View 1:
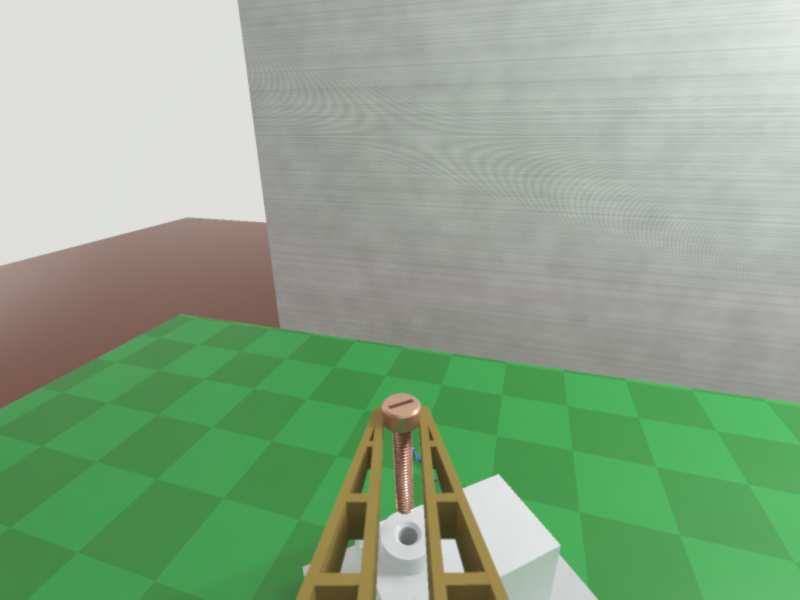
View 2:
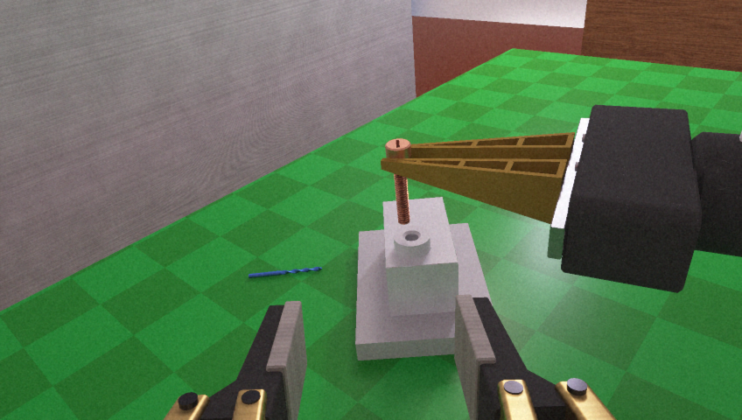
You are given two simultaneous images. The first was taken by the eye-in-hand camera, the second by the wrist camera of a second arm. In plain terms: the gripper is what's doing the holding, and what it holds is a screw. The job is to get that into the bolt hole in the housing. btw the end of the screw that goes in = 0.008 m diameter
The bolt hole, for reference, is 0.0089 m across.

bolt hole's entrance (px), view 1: (407, 533)
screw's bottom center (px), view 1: (404, 507)
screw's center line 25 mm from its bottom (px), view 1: (403, 463)
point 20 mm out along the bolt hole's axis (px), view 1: (408, 500)
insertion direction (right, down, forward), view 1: [0.01, 0.93, 0.38]
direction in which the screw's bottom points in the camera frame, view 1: [0.03, 0.92, 0.38]
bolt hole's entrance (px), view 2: (411, 235)
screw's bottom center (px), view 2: (404, 221)
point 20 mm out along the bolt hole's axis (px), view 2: (409, 209)
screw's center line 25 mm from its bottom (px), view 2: (401, 188)
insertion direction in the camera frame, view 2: [0.09, 0.85, 0.52]
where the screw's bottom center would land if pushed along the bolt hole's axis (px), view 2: (405, 235)
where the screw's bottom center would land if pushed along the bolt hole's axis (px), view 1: (404, 525)

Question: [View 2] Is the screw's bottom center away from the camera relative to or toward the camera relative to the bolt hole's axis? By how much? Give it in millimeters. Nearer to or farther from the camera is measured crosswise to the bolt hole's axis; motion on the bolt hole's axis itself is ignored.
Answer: 0.4 mm away

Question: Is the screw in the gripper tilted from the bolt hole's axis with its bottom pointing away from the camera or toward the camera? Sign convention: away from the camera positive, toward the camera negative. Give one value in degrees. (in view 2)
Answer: 1
